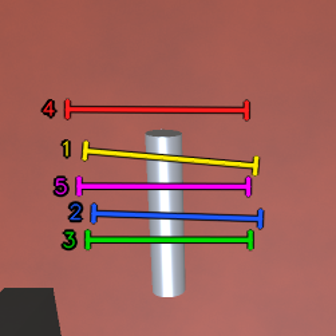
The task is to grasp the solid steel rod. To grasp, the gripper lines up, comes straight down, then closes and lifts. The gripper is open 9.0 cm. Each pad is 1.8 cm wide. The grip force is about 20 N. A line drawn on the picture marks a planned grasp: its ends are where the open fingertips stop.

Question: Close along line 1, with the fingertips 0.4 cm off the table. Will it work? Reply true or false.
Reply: true
